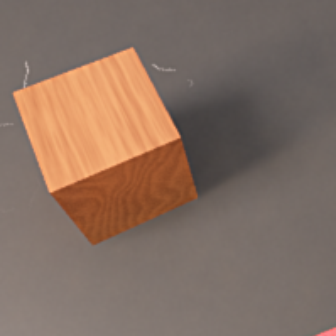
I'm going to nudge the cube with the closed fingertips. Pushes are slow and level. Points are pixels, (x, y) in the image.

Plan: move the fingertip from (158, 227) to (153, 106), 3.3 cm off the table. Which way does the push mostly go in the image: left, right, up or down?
up

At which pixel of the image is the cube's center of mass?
(112, 149)

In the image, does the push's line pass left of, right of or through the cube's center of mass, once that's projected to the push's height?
Right of it

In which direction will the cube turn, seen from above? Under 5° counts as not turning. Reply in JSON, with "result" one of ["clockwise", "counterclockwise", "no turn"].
{"result": "counterclockwise"}
